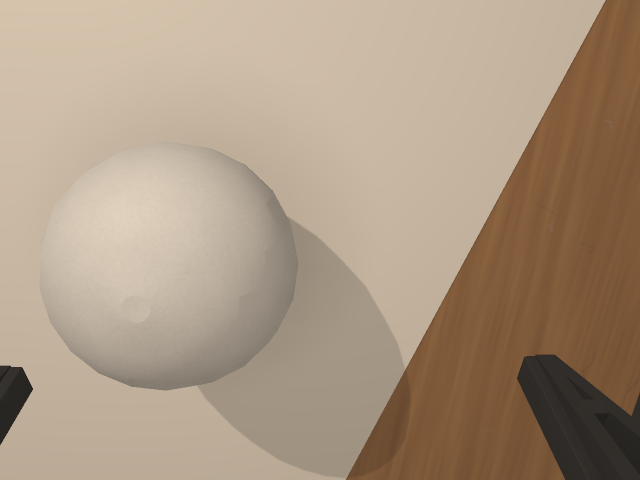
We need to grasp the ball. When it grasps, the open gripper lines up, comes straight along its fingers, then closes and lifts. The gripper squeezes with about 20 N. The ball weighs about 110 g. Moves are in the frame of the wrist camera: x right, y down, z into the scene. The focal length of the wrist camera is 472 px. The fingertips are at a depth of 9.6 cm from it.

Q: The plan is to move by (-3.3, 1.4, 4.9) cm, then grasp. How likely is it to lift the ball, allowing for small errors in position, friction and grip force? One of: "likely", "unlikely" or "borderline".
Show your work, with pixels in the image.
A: Open fingertips: (19, 376) and (344, 369)
Their height above the table: 3.9 cm
Way in: clear.
The fingers overlap it by 0.8 cm from their tips.
They only catch its edge, so the first finger pushes it aside.
Answer: unlikely
